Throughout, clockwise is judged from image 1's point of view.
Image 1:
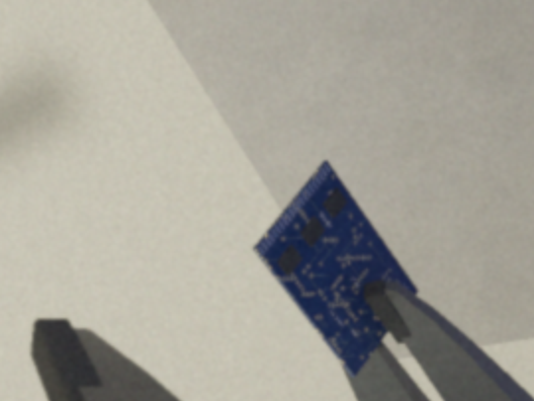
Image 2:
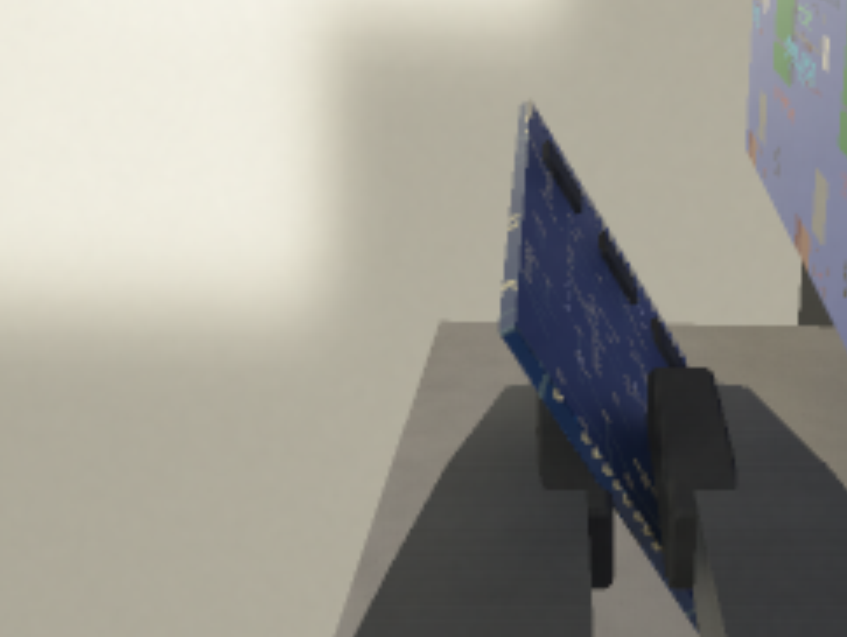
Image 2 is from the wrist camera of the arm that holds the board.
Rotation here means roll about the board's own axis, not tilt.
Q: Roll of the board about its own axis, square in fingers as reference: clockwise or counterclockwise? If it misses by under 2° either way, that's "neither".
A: Clockwise
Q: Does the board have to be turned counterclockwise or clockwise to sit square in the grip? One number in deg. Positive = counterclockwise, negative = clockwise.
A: 30
